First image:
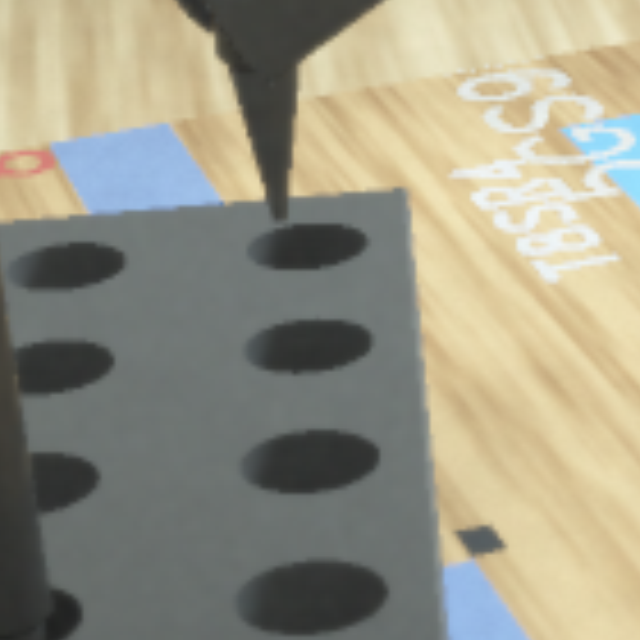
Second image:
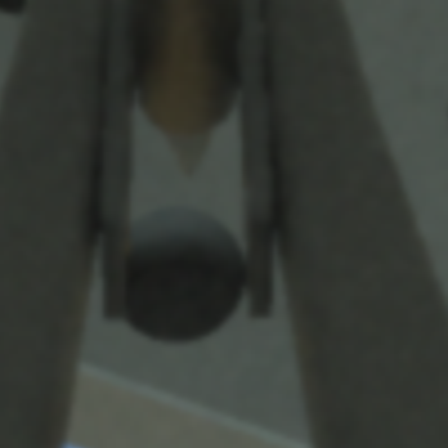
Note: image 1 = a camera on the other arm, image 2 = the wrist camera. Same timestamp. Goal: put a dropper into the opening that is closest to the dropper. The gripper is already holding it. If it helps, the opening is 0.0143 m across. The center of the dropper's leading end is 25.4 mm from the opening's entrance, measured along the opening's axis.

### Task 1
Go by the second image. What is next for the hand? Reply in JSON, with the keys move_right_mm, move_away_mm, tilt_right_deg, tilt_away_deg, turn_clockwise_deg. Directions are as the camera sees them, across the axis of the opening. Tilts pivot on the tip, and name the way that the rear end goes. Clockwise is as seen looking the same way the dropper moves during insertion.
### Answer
{"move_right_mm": -1.5, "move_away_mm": 0.0, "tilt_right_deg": 0, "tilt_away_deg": 0, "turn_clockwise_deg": 0}
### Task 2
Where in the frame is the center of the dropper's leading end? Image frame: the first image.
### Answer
(279, 219)
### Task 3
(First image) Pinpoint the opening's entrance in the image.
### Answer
(309, 461)
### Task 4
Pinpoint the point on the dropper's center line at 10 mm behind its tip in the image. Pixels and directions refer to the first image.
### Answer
(269, 120)
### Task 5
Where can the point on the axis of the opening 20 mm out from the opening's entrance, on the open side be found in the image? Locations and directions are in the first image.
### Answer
(291, 276)
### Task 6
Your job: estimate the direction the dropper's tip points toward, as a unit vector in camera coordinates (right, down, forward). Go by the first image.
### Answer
[0.08, 0.85, 0.52]
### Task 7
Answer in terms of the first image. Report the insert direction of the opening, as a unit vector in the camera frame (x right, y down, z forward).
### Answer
[0.08, 0.85, 0.52]
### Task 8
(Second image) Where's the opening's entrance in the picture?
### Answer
(176, 273)
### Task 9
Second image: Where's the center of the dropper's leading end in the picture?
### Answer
(189, 169)
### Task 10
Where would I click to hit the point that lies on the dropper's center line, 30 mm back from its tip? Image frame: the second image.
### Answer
(184, 15)
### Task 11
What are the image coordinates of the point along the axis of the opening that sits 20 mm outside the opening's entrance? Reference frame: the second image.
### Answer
(173, 193)
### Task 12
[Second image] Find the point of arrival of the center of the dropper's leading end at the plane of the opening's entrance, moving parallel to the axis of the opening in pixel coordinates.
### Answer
(191, 272)
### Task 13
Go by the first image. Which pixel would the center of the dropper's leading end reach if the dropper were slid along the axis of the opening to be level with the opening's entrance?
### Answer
(303, 455)
